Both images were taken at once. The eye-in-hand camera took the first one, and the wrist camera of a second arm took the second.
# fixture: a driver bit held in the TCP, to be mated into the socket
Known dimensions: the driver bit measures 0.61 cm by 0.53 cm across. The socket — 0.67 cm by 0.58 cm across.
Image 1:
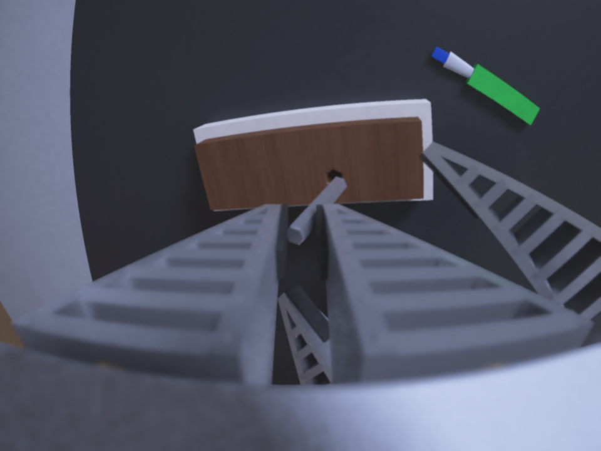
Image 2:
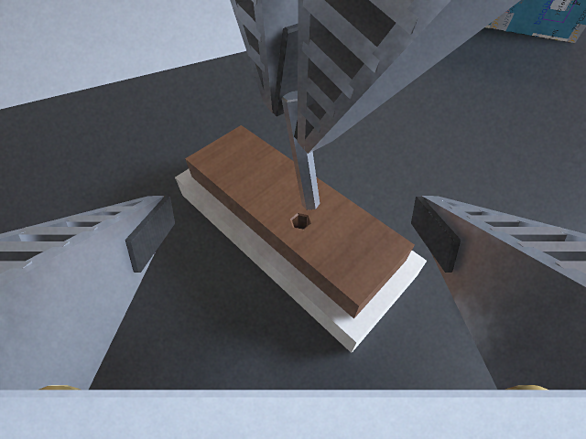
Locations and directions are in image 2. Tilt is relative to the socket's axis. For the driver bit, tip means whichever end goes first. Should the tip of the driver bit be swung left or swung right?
It should be swung left.

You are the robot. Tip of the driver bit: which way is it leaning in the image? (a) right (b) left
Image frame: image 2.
a

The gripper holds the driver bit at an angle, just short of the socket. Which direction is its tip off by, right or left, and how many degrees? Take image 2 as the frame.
Right, 9 degrees

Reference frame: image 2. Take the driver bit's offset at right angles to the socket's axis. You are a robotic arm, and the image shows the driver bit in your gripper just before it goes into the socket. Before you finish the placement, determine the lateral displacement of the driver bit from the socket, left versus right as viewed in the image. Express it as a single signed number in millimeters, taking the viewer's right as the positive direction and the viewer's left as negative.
+3.5 mm

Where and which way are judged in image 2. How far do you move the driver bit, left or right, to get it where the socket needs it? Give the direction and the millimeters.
3.5 mm left

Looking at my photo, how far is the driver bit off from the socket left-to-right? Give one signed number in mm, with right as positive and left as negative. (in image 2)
+3.5 mm

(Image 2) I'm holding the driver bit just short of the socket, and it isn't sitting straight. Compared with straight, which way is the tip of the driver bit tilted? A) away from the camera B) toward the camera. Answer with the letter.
B

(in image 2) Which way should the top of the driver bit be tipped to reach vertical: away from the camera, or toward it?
toward

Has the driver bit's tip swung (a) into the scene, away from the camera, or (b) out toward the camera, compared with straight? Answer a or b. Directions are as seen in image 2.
b

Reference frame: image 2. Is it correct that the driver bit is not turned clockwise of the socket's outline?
Yes

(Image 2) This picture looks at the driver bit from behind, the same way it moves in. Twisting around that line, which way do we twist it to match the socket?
Clockwise.

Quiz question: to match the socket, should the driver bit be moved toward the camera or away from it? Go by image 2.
Away from it

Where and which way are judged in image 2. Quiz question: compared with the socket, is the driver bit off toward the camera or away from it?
Toward it

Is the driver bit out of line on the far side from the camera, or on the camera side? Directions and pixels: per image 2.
On the camera side, 1.1 mm.
